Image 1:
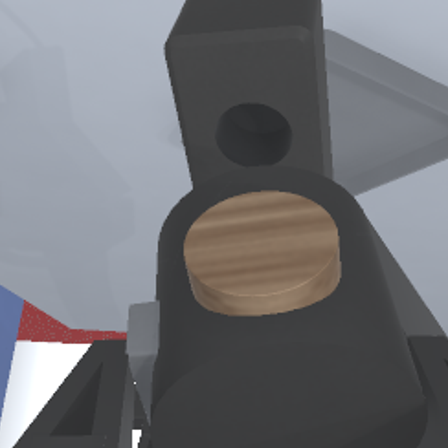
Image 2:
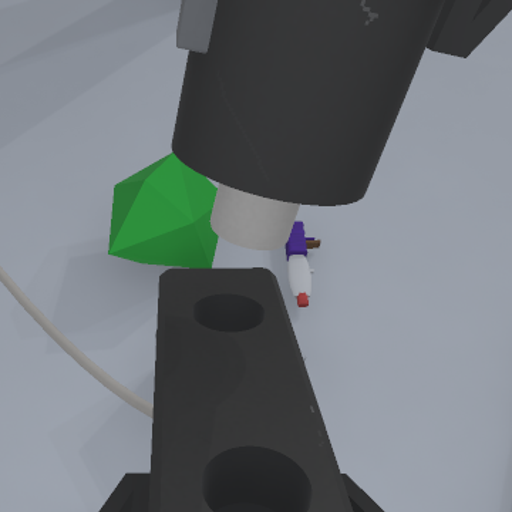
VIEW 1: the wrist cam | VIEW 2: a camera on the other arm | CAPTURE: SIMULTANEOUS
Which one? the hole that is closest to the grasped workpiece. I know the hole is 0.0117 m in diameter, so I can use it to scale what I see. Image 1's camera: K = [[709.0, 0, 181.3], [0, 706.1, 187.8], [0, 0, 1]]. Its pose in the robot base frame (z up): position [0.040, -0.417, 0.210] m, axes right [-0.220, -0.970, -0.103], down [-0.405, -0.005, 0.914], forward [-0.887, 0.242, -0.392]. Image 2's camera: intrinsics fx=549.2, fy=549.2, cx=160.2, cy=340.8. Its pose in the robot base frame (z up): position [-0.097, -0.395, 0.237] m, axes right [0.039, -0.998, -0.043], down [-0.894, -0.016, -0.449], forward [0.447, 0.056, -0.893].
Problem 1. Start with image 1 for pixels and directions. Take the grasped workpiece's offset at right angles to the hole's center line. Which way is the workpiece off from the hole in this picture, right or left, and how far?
Right, 2.3 mm
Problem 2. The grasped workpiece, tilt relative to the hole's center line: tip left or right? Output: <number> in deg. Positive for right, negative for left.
-11.1
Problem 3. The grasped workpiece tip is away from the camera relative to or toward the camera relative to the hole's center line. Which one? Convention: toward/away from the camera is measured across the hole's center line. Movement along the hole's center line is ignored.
Away
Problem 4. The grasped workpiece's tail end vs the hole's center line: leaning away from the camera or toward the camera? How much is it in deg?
Toward, 1.6 degrees
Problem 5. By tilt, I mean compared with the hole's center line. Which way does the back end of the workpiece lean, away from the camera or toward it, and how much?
Toward the camera, 1.6 degrees.
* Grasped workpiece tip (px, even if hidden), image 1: (256, 201)
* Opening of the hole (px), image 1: (253, 136)
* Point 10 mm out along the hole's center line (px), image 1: (244, 175)
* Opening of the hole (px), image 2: (228, 311)
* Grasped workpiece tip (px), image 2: (248, 232)
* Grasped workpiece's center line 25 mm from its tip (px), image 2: (305, 37)
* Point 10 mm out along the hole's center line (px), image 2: (231, 254)
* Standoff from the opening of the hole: 0.0141 m
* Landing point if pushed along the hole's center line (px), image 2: (241, 316)
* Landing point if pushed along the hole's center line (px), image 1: (267, 143)
